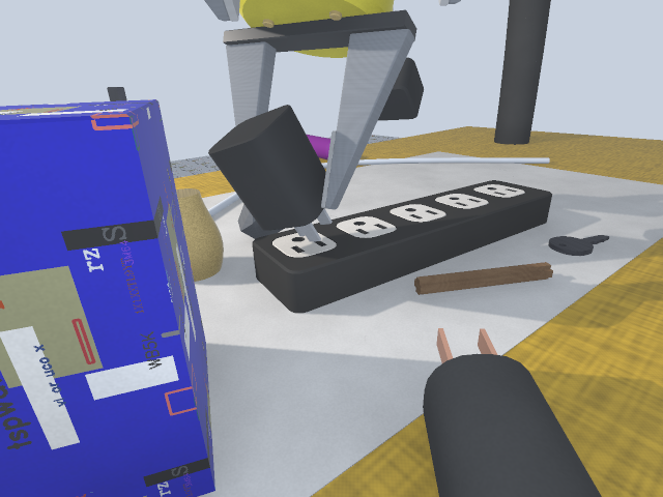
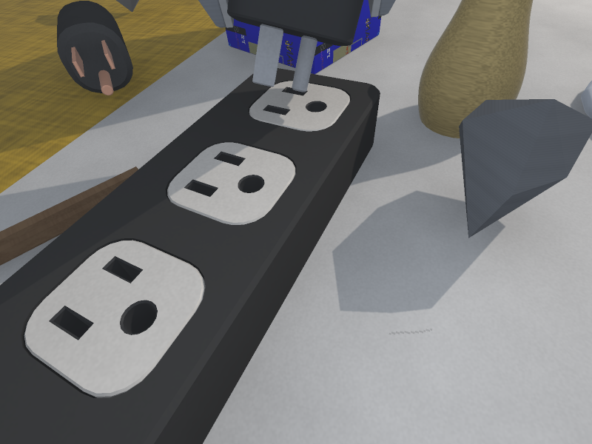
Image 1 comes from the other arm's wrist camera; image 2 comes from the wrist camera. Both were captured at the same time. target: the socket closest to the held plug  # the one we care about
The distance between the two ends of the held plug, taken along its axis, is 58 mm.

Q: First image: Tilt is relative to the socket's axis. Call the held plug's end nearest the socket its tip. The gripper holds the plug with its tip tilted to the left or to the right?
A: The tip is tilted to the right.
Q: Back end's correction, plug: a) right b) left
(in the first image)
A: a
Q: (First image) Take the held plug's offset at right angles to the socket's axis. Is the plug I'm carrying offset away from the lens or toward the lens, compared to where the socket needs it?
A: It's offset toward the lens.
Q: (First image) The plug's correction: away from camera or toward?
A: Away from the camera.
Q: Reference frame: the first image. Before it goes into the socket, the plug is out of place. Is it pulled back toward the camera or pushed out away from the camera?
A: Pulled back
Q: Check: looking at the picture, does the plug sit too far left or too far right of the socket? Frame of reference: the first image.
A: Too far right
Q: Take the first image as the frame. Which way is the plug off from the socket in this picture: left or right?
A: right
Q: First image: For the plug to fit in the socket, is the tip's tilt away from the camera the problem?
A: Yes
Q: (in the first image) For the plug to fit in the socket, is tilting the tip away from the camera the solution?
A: No
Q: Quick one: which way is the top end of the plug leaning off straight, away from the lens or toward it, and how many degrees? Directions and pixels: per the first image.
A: Toward the lens, 10°
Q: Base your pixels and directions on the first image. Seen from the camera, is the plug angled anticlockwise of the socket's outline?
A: Yes
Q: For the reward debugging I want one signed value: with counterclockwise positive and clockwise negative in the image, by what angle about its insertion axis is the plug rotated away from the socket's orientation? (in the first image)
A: 27°
